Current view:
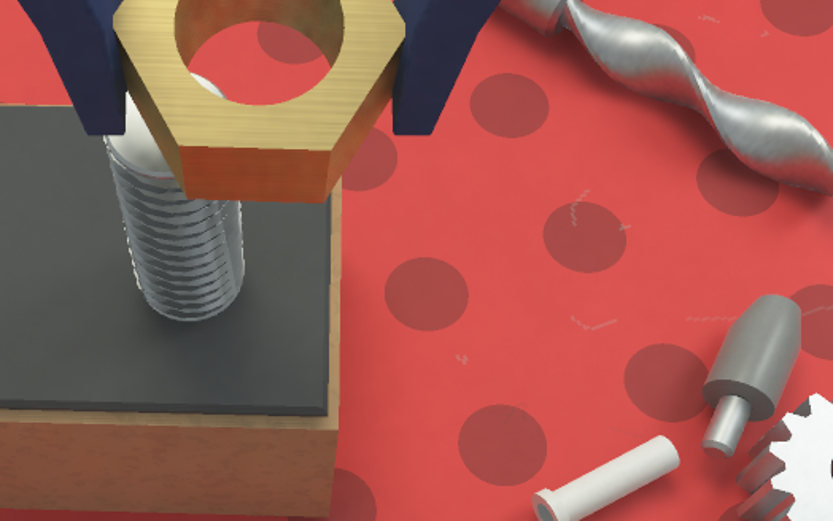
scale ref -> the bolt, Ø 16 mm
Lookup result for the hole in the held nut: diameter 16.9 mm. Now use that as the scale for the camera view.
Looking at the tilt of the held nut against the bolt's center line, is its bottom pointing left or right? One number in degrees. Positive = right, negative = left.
0
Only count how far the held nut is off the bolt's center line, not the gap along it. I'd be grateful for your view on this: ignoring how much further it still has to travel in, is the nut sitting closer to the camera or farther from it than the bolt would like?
closer
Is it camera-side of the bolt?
Yes.
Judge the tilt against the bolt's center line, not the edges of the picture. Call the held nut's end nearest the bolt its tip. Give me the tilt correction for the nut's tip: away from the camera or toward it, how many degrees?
Toward the camera, 12°
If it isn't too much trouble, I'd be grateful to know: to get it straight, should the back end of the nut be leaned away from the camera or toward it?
Away
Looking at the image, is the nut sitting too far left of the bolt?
No
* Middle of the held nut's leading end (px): (259, 92)
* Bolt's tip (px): (167, 120)
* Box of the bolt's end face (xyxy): [106, 70, 229, 171]
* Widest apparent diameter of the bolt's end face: 123 px
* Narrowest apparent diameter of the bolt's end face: 101 px
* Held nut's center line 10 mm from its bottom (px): (259, 44)
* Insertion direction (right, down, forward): [0.02, 0.35, 0.94]
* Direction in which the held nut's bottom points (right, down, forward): [0.00, 0.15, 0.99]
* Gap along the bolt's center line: 7.7 mm
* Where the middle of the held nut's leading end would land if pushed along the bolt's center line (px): (260, 135)
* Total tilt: 12 deg
